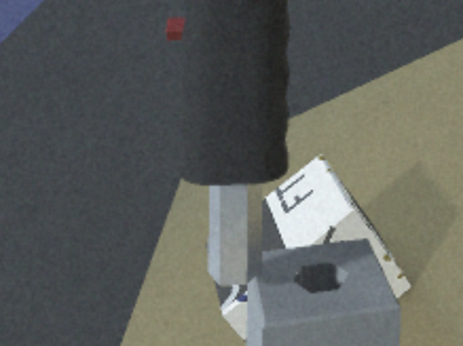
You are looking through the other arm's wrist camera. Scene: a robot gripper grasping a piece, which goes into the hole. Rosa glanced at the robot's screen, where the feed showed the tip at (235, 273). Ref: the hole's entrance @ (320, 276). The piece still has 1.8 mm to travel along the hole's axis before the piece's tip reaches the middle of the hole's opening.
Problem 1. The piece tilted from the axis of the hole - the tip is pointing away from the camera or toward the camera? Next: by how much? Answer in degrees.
Toward, 3.1 degrees

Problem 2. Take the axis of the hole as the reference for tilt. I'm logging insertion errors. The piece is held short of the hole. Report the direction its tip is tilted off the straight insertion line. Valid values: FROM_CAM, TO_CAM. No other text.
TO_CAM

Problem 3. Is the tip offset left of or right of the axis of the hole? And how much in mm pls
Left, 11 mm
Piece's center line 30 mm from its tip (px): (237, 34)
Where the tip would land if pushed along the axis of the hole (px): (234, 287)
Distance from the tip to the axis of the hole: 11 mm
